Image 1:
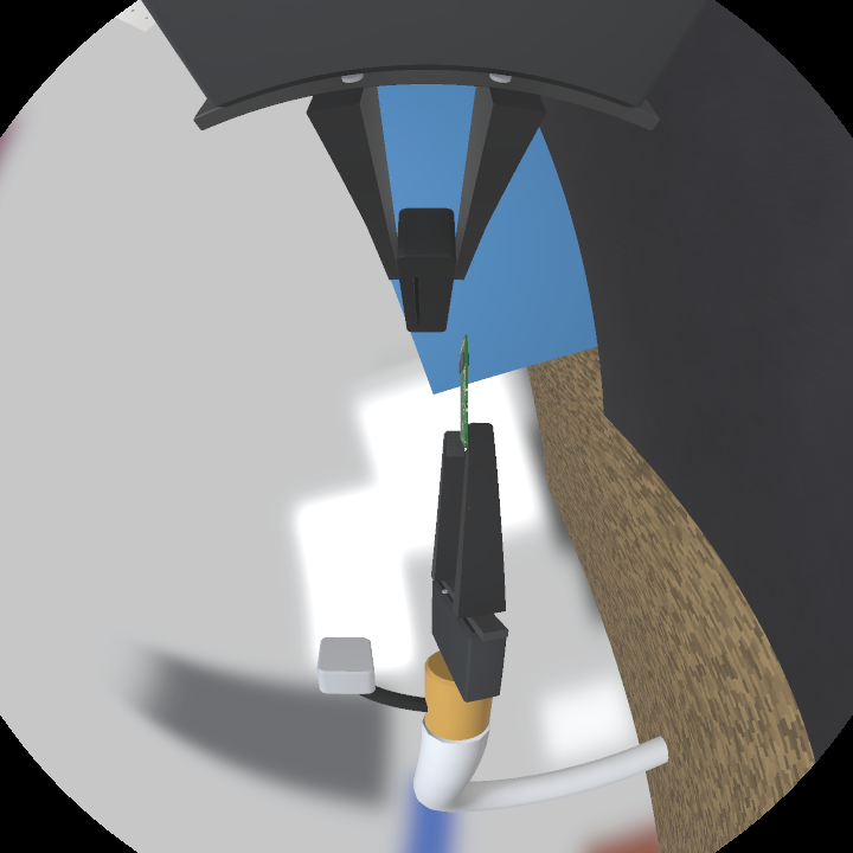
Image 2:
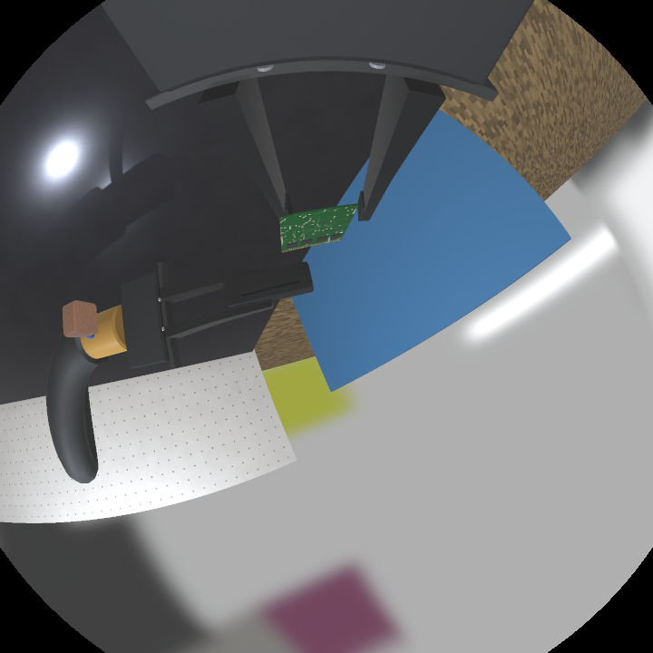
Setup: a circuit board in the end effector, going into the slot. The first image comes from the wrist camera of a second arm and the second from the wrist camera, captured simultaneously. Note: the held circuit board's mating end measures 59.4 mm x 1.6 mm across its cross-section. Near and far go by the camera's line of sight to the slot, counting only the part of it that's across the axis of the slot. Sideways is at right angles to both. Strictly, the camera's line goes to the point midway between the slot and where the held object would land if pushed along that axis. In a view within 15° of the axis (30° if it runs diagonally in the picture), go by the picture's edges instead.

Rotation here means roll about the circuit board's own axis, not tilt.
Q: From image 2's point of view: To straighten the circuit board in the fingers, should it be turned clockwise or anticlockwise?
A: clockwise

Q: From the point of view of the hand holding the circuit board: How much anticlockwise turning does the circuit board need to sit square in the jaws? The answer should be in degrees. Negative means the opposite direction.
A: -14.4

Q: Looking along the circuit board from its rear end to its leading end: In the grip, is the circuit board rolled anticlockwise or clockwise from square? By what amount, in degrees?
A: anticlockwise, 14.4°
